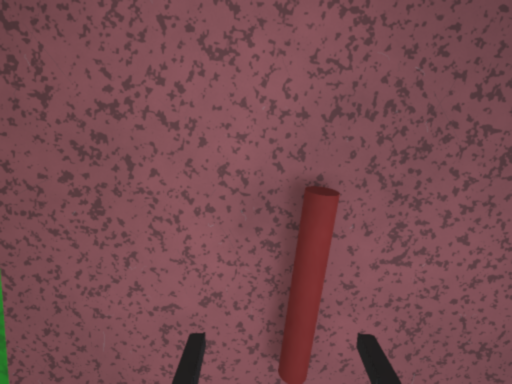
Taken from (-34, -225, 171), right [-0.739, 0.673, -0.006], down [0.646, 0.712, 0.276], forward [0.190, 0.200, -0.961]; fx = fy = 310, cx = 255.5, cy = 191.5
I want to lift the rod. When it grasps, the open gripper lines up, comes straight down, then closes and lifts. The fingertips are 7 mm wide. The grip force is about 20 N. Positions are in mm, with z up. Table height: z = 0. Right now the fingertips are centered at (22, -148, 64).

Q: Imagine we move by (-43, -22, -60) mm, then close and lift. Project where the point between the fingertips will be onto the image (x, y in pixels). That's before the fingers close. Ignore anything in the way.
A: (304, 194)

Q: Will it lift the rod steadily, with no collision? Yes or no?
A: Yes

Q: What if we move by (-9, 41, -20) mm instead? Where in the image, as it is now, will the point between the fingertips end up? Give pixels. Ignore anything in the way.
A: (345, 350)

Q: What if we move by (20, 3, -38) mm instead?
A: (251, 312)

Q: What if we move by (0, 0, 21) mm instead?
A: (285, 383)

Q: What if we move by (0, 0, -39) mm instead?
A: (275, 285)
